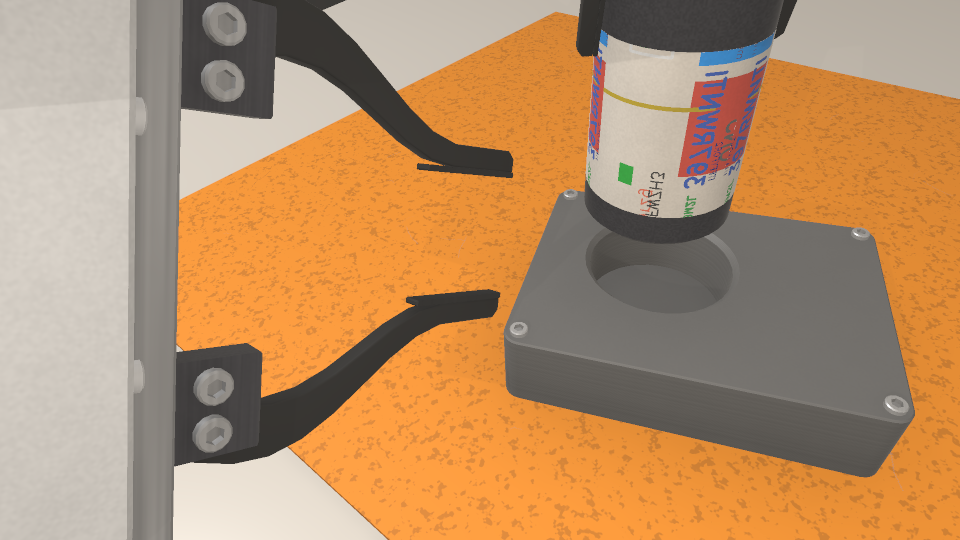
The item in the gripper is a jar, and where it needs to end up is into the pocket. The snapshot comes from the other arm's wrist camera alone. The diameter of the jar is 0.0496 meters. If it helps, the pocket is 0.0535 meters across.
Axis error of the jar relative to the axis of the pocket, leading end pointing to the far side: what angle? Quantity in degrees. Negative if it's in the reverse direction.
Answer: 0
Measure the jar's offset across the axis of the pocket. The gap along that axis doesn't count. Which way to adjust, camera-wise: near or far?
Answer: Far.
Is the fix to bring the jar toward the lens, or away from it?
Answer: Away from the lens, 2.8 mm.
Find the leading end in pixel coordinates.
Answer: [654, 204]
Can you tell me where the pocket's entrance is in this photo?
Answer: [660, 260]
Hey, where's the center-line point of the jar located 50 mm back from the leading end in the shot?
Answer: [676, 68]
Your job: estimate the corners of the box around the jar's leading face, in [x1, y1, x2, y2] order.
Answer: [589, 170, 721, 243]
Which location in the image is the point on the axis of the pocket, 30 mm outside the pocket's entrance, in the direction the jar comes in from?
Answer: [672, 196]
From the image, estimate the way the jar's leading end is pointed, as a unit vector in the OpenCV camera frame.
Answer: [0.05, 0.75, 0.65]
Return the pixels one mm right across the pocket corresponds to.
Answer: 2.7
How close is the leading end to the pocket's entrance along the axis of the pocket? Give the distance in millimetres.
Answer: 27.5 mm
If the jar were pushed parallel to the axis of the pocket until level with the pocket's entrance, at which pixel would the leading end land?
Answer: [645, 263]
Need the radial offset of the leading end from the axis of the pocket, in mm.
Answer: 6.3 mm
